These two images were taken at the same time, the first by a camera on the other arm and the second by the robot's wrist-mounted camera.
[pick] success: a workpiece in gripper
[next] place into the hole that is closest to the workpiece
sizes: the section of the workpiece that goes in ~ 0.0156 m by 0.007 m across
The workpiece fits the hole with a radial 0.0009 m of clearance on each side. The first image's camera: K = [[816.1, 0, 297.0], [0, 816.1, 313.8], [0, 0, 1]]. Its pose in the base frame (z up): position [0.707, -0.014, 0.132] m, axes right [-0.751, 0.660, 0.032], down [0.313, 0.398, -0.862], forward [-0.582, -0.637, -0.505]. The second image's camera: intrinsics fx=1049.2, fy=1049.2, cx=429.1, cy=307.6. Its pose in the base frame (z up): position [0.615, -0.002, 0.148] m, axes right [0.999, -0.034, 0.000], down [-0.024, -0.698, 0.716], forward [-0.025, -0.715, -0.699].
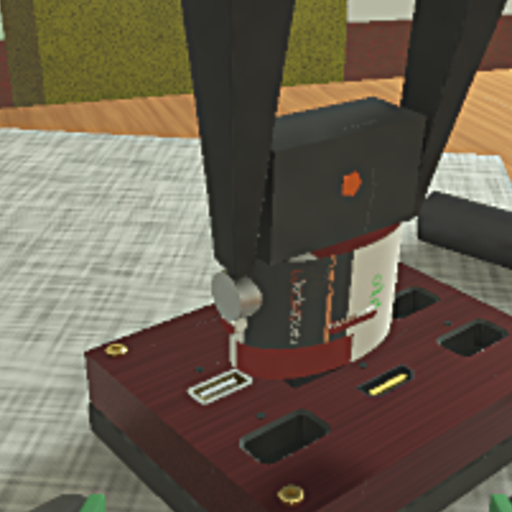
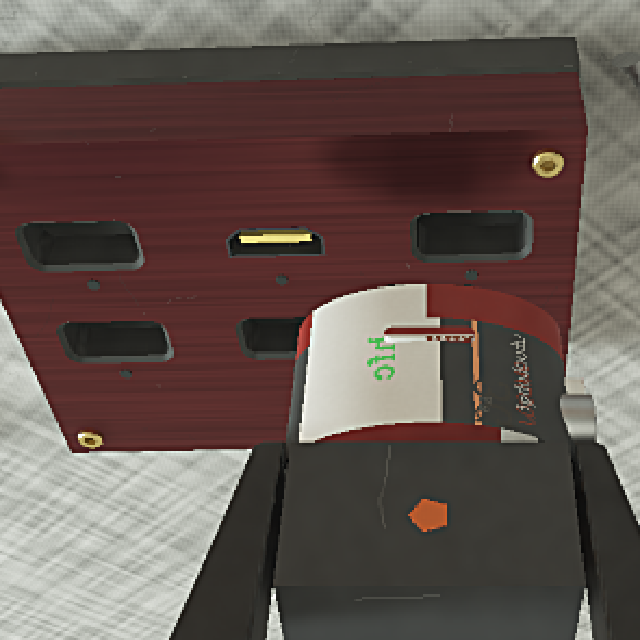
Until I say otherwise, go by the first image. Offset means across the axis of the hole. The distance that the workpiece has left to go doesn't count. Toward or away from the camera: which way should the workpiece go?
Toward the camera
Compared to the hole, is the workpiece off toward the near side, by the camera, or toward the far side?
Toward the far side, 4.7 mm.
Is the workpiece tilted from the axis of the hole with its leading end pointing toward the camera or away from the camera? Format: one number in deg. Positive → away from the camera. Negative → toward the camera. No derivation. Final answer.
1
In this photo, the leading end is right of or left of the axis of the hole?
right
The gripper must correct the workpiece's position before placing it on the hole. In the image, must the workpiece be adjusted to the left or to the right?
To the left
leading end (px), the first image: [311, 369]
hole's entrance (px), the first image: [285, 435]
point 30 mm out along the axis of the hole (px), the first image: [289, 310]
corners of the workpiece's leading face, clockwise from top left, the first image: [274, 374], [326, 351], [346, 365], [294, 389]
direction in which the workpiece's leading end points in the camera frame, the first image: [-0.05, 0.85, 0.52]
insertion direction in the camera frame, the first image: [-0.03, 0.86, 0.51]
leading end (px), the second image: [429, 300]
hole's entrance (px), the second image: [471, 237]
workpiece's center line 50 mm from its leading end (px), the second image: [429, 601]
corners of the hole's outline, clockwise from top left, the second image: [414, 217], [527, 214], [525, 256], [417, 259]
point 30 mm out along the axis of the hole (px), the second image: [477, 383]
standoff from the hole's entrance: 13.4 mm
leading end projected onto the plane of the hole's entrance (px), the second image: [429, 239]
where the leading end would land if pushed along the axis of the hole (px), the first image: [308, 422]
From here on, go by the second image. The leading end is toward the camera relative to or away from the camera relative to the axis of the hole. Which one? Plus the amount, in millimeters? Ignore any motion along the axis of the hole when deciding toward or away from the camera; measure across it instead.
away, 0.3 mm
